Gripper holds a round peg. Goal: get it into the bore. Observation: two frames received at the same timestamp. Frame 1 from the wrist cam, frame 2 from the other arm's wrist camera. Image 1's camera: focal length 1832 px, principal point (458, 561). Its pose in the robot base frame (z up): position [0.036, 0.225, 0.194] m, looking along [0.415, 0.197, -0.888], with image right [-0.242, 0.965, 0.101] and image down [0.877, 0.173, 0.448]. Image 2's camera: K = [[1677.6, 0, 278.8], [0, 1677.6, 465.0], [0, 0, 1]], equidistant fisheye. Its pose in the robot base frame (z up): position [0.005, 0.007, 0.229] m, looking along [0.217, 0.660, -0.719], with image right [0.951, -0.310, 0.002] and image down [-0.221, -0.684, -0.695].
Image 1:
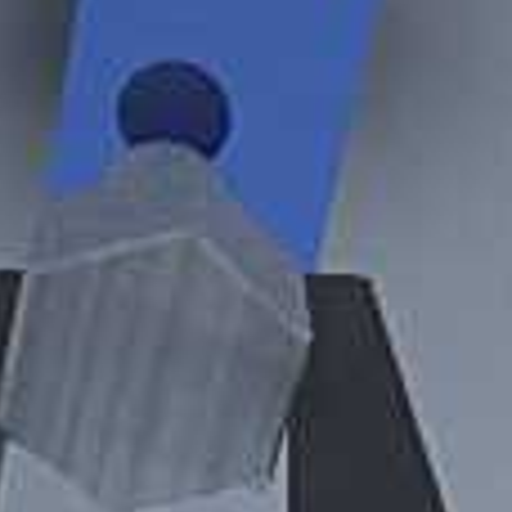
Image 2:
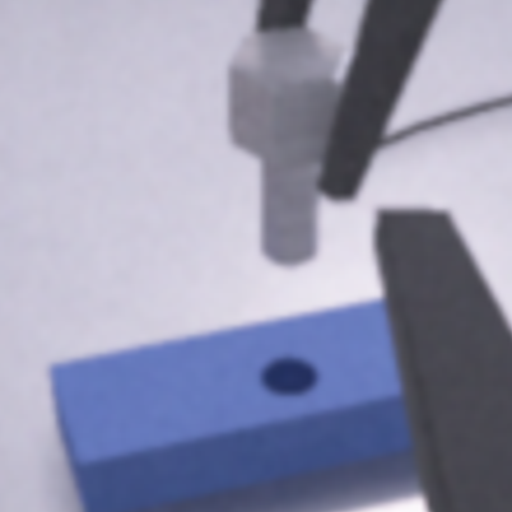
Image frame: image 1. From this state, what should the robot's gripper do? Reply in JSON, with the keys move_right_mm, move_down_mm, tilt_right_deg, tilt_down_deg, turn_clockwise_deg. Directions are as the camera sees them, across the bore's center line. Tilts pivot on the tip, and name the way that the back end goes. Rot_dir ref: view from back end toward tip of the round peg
{"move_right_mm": -0.2, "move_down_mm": 0.0, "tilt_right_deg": -1, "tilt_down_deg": -1, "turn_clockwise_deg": 0}
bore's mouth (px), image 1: (174, 117)
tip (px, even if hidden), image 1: (163, 200)
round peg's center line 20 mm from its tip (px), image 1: (158, 278)
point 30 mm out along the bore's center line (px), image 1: (160, 202)
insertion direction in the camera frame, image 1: [-0.10, -0.45, 0.89]
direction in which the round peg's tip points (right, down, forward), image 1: [-0.12, -0.46, 0.88]
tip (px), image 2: (289, 253)
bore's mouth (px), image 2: (289, 376)
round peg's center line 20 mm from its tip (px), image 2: (290, 159)
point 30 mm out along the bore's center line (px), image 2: (290, 251)
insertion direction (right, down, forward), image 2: [0.00, 0.69, 0.72]
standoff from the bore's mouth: 29.4 mm
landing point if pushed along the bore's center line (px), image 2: (288, 375)
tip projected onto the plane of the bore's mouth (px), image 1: (176, 117)
